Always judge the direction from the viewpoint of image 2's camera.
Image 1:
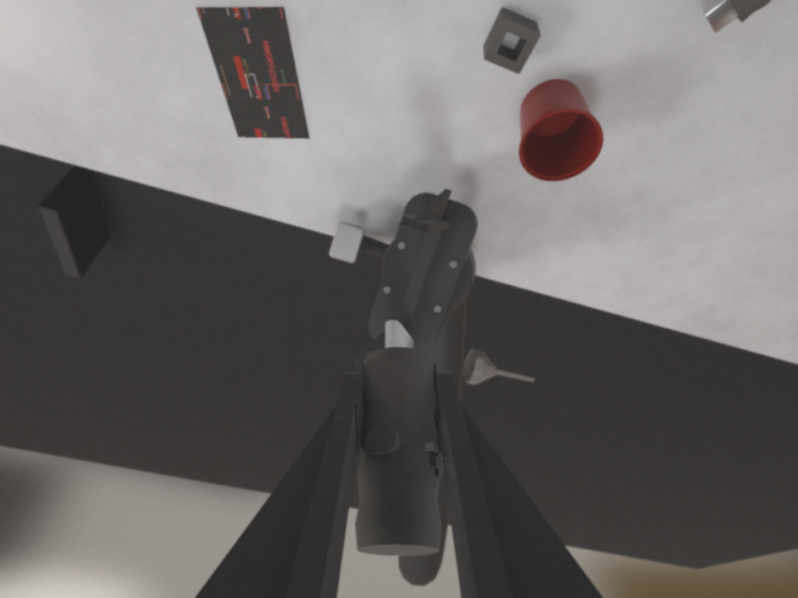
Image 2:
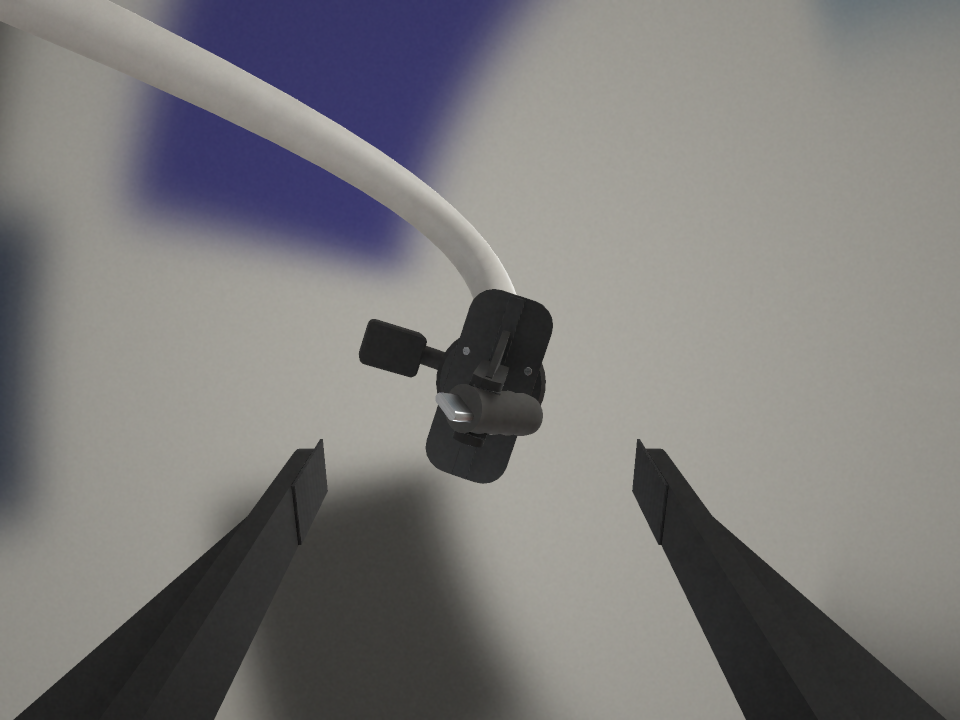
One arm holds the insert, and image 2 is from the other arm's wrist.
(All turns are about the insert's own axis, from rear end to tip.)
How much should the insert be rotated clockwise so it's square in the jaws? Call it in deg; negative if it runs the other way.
-23
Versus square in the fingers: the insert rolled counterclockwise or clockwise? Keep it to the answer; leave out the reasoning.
Clockwise
